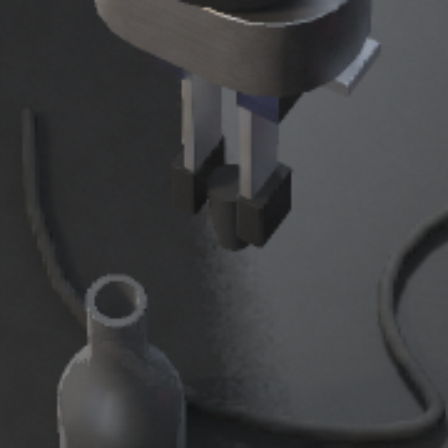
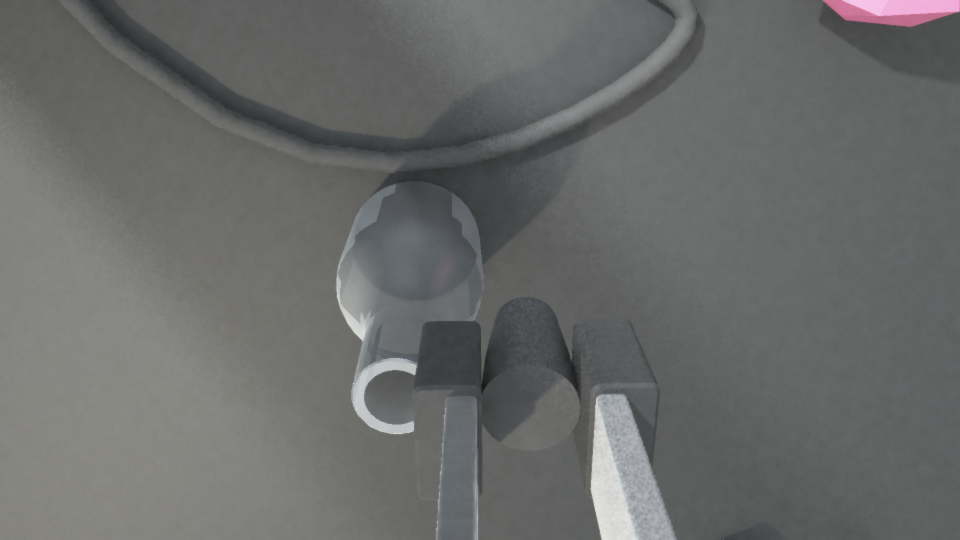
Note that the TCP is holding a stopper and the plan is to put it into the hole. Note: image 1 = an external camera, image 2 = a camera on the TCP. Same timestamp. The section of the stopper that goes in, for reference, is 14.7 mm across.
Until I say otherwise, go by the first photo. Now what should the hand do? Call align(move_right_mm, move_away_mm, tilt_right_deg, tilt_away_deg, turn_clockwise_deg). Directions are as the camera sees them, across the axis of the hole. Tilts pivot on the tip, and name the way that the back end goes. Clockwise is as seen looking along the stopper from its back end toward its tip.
align(-39.2, -10.3, 4, -2, 0)
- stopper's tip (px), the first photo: (234, 236)
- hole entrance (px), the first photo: (116, 299)
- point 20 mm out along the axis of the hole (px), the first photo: (115, 264)
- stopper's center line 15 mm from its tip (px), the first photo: (232, 207)
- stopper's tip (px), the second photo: (525, 325)
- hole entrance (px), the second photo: (396, 397)
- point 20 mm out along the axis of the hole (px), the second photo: (389, 451)
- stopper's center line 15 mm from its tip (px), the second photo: (527, 366)
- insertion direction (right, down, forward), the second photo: [-0.04, -0.40, 0.92]
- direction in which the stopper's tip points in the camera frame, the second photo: [0.04, -0.40, 0.92]
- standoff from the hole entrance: 22.2 mm
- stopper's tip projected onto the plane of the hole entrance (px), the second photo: (516, 277)
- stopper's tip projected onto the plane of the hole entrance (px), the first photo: (233, 275)
